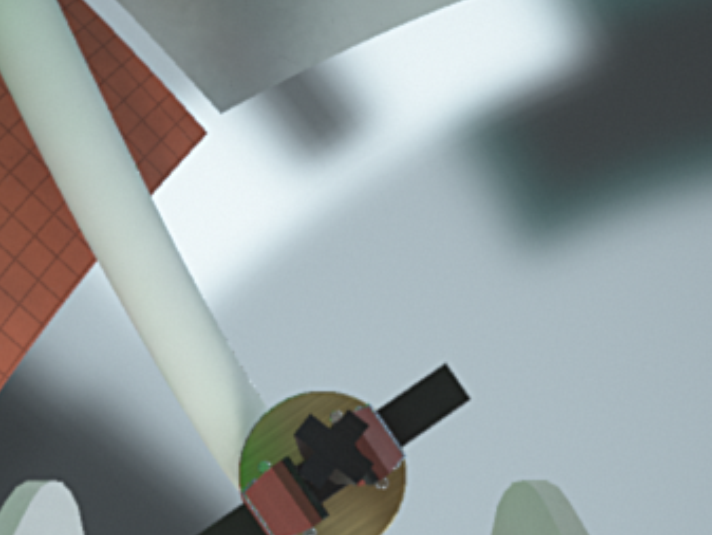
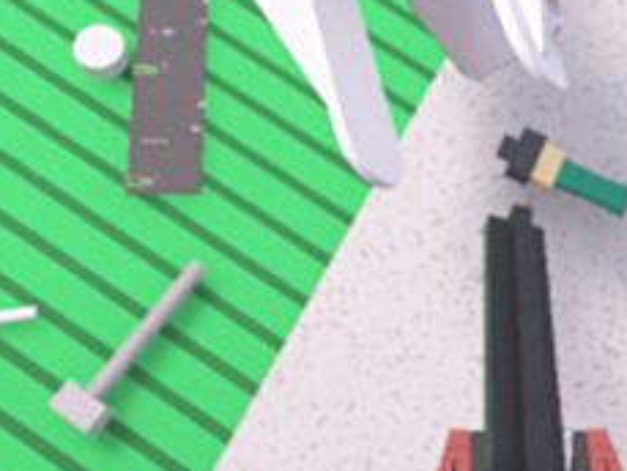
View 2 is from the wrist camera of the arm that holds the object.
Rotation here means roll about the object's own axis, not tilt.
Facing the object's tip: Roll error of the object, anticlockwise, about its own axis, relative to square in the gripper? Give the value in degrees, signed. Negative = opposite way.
17

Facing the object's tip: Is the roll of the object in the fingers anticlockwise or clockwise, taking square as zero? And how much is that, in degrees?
17° anticlockwise

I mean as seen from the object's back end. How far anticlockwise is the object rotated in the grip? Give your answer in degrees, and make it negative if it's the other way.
-17
